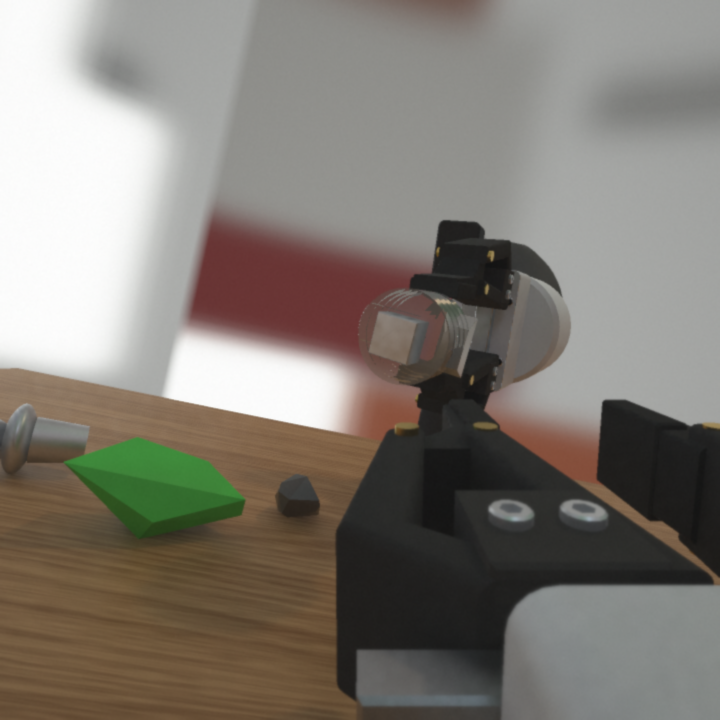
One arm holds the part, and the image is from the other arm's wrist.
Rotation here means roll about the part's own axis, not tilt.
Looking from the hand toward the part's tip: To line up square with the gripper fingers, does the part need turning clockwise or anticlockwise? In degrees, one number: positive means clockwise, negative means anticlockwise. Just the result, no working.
7

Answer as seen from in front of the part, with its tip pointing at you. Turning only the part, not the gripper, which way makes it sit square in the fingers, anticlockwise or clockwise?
Anticlockwise

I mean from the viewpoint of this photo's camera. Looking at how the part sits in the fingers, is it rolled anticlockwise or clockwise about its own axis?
Clockwise

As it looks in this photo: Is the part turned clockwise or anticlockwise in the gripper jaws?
Clockwise
